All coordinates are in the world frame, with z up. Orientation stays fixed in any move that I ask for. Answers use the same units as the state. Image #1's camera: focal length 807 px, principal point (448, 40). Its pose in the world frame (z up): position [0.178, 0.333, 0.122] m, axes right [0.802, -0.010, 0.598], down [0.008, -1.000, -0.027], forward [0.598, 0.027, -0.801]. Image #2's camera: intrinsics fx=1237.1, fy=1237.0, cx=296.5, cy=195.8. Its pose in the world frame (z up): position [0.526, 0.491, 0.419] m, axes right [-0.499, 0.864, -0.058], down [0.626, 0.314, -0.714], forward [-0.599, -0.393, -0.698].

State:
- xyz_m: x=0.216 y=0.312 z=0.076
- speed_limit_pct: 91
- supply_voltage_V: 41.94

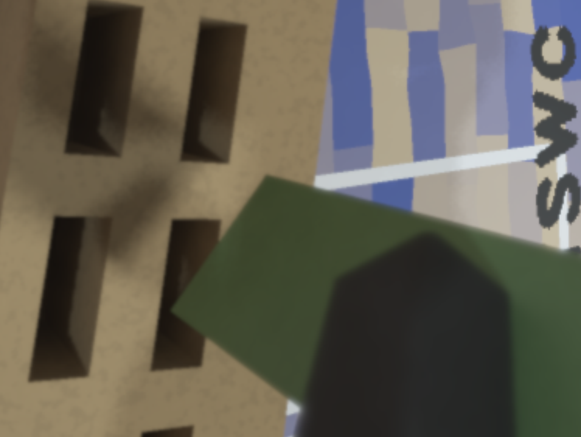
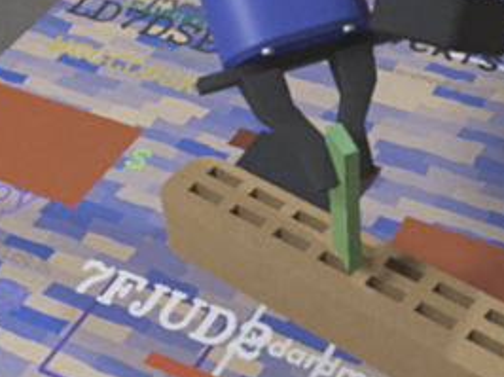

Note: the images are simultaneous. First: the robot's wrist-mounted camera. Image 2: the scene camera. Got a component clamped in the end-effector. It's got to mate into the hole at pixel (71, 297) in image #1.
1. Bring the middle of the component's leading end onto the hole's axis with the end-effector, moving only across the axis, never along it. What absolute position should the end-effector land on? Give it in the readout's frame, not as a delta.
x=0.200 y=0.307 z=0.076
